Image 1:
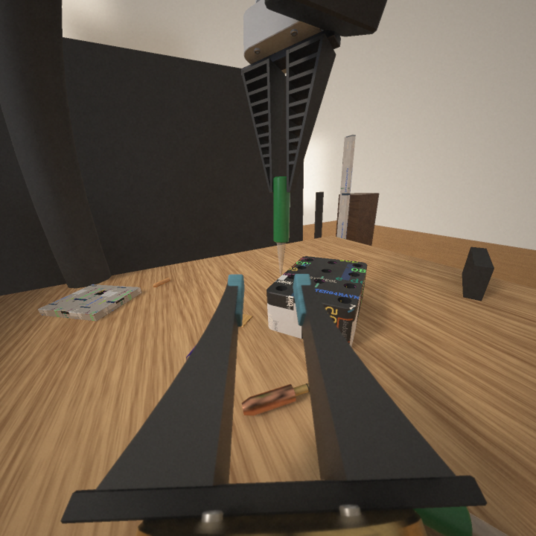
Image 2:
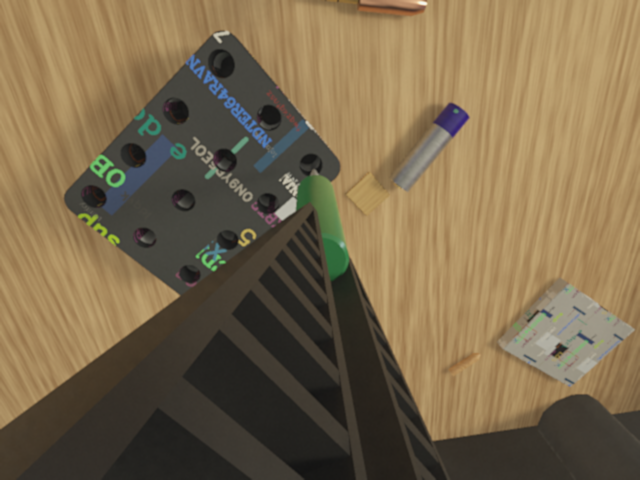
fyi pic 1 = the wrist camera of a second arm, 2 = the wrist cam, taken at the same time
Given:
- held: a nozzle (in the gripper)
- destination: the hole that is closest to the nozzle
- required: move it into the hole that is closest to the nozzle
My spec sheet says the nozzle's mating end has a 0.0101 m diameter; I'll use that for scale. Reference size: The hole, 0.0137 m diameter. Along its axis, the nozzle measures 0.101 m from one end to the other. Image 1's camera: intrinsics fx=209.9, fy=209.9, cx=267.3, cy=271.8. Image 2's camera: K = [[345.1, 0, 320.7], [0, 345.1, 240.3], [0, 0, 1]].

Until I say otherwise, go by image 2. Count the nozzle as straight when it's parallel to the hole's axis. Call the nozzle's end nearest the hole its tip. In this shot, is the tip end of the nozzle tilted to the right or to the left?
It's tilted to the right.

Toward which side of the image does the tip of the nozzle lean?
Right

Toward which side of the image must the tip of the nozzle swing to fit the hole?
Left

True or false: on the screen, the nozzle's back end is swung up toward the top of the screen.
False

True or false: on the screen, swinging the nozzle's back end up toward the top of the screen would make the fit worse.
False

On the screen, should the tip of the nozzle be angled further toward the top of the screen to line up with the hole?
No
